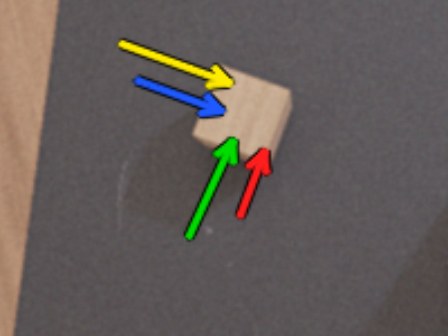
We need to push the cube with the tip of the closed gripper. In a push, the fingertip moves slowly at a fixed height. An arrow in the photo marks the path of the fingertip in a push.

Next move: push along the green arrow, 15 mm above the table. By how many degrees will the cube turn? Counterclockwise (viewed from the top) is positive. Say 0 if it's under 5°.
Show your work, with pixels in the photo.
The push goes from (189, 236) to (232, 141).
In the photo, it goes mostly up.
The center of mass is at (245, 119).
The push's line passes through the center of mass.
Pushing up, through the center of mass, slides it with almost no turn.
Answer: 0
